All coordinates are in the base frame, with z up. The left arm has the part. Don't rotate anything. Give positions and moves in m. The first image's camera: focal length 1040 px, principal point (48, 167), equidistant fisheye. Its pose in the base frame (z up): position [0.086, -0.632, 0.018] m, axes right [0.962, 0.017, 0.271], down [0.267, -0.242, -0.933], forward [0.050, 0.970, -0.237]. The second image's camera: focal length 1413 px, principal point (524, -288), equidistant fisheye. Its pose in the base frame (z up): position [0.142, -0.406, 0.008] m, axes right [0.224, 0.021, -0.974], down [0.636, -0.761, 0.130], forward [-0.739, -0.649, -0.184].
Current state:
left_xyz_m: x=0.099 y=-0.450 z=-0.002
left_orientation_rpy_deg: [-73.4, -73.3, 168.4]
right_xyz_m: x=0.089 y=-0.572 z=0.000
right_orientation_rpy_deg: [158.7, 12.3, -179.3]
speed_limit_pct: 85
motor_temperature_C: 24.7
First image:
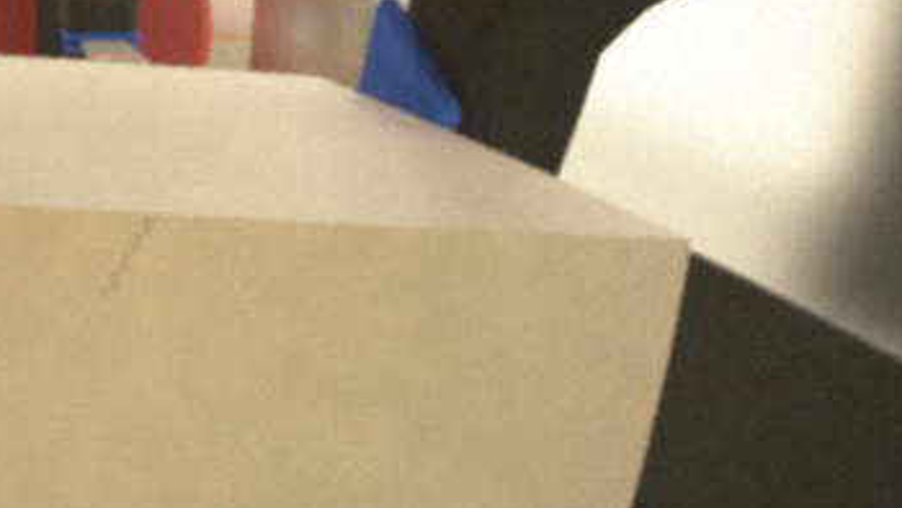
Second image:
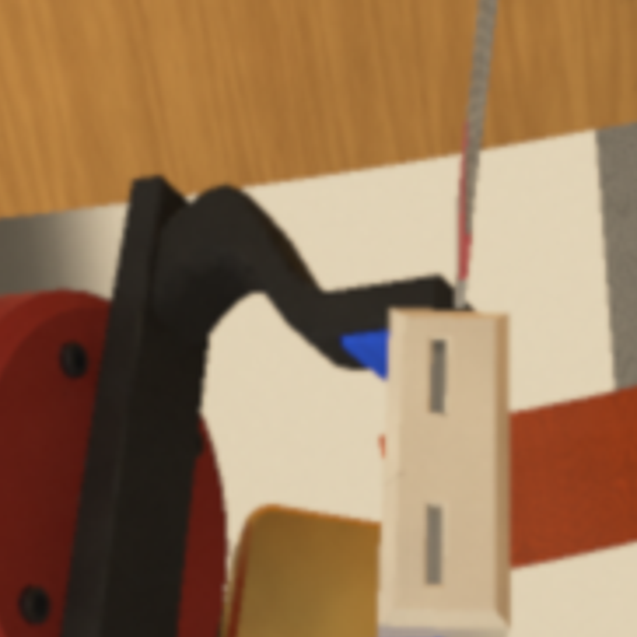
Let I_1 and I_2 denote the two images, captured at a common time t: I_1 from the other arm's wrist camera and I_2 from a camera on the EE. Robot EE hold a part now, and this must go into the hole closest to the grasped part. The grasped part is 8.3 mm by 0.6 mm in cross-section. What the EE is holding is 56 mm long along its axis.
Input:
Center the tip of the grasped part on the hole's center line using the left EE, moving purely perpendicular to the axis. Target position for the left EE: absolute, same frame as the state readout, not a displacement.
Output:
x=0.099 y=-0.450 z=-0.002

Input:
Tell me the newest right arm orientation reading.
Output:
[158.7, 12.3, -179.3]
